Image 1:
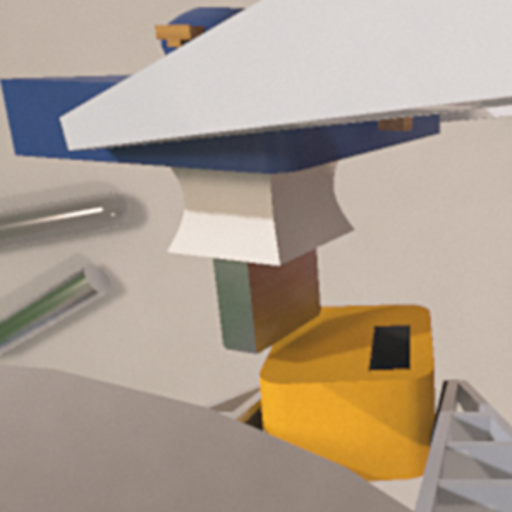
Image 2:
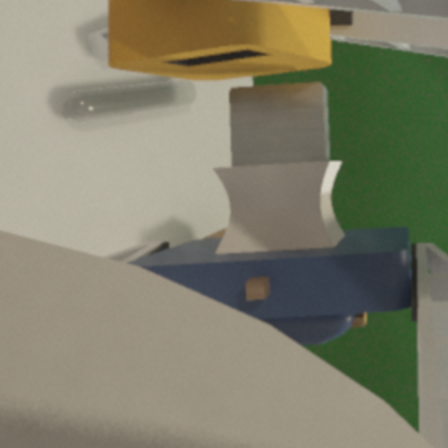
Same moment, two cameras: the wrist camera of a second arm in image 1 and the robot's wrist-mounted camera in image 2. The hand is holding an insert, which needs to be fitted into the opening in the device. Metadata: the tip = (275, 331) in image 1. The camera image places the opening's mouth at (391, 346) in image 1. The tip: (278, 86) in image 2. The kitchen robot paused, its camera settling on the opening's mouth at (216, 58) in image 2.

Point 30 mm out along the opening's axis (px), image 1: (386, 195)

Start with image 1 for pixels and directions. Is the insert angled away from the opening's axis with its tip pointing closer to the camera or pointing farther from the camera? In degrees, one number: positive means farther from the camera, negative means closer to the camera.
0
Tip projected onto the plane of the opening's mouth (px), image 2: (278, 71)

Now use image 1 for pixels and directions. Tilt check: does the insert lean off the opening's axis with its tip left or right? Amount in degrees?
0°
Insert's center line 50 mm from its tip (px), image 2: (287, 305)
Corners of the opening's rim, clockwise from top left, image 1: (374, 325), (410, 324), (410, 369), (368, 371)

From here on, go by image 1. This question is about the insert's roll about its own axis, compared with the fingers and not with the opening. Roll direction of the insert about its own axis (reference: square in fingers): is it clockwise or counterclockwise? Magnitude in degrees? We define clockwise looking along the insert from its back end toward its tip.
0°

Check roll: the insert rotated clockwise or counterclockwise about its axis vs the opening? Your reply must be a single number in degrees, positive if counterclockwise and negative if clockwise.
-25

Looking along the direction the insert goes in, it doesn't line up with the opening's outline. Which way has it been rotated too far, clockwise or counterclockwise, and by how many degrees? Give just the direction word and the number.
clockwise 25
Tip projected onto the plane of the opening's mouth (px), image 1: (277, 347)
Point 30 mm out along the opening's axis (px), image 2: (219, 208)
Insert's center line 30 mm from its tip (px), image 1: (261, 176)
